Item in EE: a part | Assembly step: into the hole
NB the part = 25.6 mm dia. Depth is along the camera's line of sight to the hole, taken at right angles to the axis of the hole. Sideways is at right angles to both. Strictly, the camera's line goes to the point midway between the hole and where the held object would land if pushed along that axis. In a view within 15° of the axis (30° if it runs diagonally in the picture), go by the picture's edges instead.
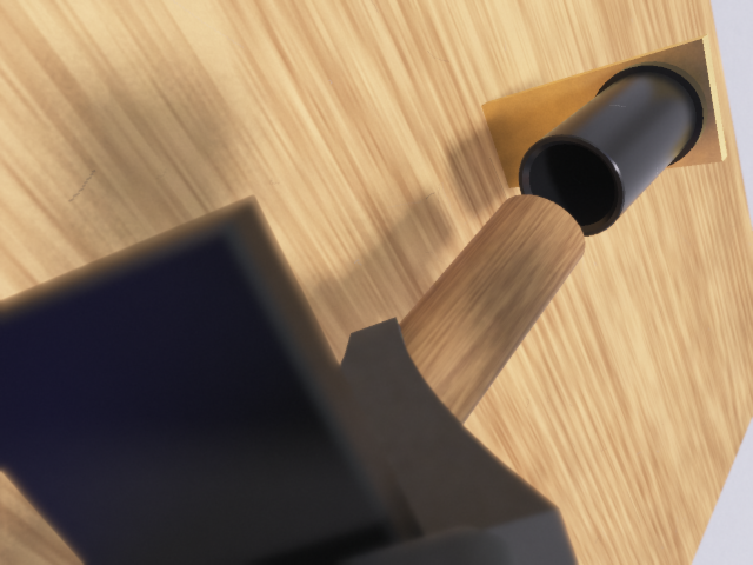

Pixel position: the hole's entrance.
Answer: (566, 189)
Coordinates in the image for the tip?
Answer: (539, 232)
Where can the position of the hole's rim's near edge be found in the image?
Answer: (597, 160)
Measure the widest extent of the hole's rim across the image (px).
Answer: 91 px
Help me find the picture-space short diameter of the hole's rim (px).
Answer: 76 px
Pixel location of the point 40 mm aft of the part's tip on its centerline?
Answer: (457, 337)
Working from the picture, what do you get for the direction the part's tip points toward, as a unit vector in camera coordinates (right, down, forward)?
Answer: [0.63, -0.67, 0.39]
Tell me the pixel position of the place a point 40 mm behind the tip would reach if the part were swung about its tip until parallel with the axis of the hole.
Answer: (449, 316)
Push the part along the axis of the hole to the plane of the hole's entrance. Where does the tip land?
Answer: (572, 202)
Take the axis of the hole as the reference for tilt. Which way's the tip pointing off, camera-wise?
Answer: Toward the camera.
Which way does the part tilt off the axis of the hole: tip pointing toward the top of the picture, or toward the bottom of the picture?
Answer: up
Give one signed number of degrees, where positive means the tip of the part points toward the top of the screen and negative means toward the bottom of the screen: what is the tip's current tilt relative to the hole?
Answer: 7
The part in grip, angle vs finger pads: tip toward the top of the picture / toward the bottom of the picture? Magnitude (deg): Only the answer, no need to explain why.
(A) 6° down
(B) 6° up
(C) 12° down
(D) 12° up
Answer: D
